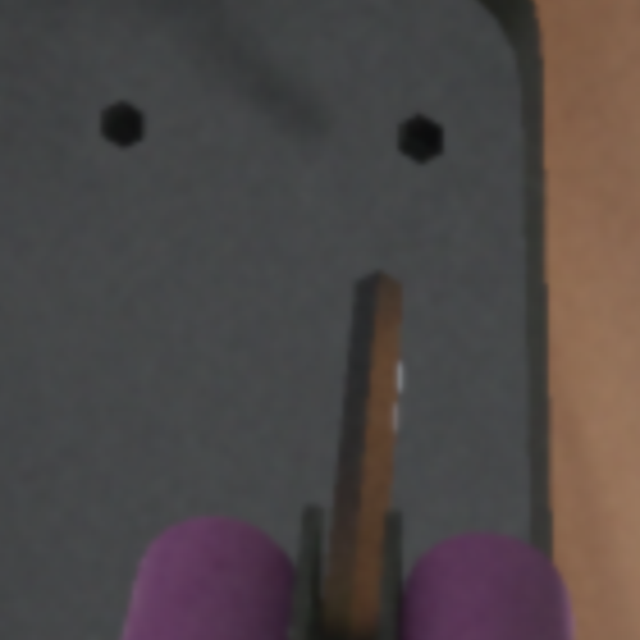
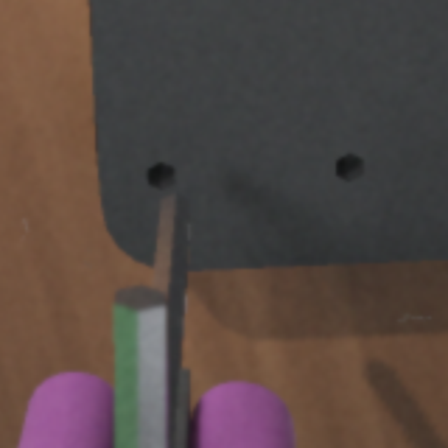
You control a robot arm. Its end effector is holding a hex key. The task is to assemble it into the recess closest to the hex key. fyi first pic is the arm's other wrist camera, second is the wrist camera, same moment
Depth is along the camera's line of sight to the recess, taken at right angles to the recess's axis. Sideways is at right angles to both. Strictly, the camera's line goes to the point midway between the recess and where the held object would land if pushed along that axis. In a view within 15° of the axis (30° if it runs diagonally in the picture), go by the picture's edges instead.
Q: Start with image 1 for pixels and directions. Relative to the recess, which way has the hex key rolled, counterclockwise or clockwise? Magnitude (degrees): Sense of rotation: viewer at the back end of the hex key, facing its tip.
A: Clockwise, 2 degrees
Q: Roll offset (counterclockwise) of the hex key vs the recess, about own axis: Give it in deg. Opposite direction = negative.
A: -2
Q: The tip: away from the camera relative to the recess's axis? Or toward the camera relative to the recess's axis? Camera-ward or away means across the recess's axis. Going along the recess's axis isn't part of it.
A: Away
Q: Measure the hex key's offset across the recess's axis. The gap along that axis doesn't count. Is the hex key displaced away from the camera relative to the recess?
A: Yes
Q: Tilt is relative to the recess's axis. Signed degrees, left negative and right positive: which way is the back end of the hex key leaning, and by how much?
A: +9°
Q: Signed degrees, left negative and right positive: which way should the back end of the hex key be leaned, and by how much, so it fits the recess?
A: -9°
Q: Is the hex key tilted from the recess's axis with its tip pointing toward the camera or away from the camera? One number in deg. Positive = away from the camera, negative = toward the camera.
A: -1
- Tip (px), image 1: (379, 294)
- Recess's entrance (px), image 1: (420, 139)
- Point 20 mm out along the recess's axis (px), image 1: (379, 217)
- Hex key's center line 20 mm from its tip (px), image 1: (369, 429)
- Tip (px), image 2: (176, 207)
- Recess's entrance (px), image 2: (161, 176)
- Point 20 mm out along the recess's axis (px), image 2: (176, 256)
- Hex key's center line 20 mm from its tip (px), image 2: (169, 286)
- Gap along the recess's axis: 19.1 mm
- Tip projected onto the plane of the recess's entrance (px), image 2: (162, 134)
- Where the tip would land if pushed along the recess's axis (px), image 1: (418, 212)
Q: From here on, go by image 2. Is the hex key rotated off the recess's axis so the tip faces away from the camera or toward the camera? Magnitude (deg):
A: Away, 6 degrees
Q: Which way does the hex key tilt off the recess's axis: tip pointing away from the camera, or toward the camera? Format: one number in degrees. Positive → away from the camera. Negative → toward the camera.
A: +6
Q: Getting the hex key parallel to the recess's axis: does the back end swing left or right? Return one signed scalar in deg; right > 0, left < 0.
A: +7
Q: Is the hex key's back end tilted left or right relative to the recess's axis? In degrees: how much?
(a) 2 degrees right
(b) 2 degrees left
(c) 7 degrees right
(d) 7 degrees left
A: d
